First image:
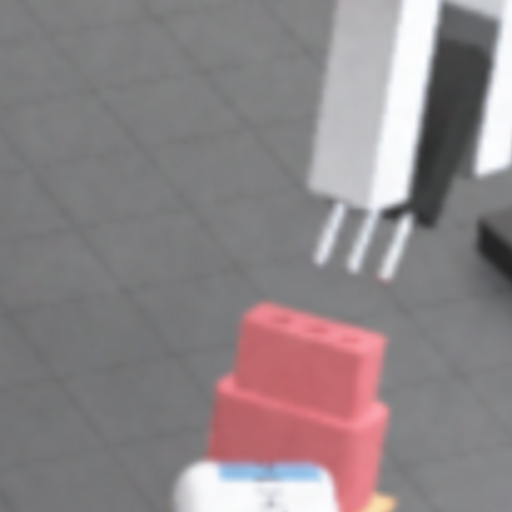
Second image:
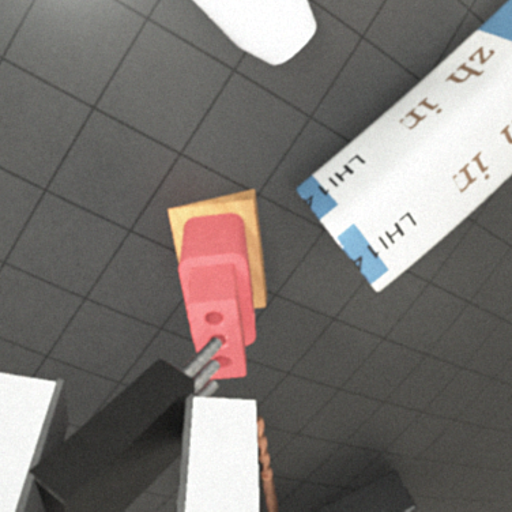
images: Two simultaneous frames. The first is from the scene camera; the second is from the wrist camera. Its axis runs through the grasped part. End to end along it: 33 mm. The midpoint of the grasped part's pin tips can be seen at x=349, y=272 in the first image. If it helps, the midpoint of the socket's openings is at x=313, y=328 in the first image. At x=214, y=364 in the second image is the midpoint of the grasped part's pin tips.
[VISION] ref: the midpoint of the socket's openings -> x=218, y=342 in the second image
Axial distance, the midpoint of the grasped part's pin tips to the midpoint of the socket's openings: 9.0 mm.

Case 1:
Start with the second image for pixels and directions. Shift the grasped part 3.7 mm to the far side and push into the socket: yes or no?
No. Tilt the grasped part's tail end 34 deg right and 4 deg to the near side, pivoting on its tip. Twist it 12 deg counterclockwise, as seen from its tail end. Then make that move, and slide it straight in.
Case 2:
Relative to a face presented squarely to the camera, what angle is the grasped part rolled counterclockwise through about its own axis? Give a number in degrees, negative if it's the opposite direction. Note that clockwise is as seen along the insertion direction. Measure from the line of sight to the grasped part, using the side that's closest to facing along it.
23
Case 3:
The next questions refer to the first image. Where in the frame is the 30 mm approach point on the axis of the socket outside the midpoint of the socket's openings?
x=349, y=111
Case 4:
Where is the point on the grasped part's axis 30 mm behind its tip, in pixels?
x=428, y=65
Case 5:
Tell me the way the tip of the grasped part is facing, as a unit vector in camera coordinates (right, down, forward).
[-0.35, 0.93, -0.07]
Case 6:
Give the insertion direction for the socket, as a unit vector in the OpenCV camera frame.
[-0.15, 0.86, 0.48]
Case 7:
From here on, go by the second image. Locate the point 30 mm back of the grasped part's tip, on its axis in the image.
x=72, y=500
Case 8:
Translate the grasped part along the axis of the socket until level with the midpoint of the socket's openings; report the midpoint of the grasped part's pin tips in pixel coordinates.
x=215, y=325
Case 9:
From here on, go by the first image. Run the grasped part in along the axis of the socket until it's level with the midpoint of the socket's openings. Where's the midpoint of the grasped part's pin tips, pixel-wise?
x=339, y=335
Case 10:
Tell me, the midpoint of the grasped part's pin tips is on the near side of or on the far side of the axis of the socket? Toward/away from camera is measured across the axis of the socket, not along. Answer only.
near side
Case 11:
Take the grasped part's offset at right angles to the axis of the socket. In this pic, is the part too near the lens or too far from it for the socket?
Too near
